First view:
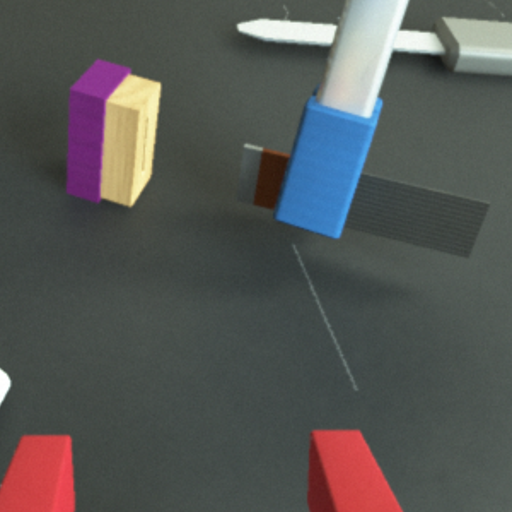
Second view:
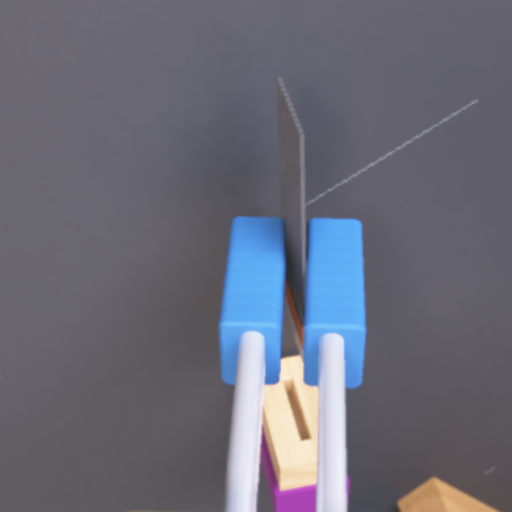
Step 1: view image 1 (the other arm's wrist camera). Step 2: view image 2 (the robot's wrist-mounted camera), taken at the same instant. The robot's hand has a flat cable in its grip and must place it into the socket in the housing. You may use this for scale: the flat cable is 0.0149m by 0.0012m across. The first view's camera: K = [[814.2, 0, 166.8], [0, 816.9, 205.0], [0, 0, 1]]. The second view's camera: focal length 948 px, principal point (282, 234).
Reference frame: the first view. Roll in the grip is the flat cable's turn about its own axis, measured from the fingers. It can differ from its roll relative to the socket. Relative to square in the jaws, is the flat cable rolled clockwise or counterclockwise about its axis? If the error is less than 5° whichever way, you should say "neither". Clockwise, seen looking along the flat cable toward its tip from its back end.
Counterclockwise
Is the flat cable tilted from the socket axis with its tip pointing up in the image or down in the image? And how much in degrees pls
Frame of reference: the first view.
3° down
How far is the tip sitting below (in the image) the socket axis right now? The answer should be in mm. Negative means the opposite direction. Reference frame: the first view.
-0.4
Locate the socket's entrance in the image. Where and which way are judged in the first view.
(145, 146)
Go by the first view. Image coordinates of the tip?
(240, 172)
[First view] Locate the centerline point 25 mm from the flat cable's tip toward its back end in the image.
(352, 200)
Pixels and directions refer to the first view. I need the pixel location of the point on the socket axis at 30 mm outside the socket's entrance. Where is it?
(271, 184)
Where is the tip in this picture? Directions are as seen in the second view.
(296, 332)
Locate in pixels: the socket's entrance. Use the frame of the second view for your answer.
(296, 407)
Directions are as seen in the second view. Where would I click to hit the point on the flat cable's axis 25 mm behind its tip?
(293, 235)
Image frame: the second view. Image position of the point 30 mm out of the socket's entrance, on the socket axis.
(297, 303)
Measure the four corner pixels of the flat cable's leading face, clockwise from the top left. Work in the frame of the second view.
(283, 303), (289, 302), (308, 362), (302, 363)
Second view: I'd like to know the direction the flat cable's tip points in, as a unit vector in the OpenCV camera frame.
[0.03, 0.72, 0.69]
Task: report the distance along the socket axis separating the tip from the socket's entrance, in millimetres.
22.7
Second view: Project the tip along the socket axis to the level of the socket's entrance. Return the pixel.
(294, 408)
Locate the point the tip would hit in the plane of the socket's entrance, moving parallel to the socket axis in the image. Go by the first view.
(146, 144)
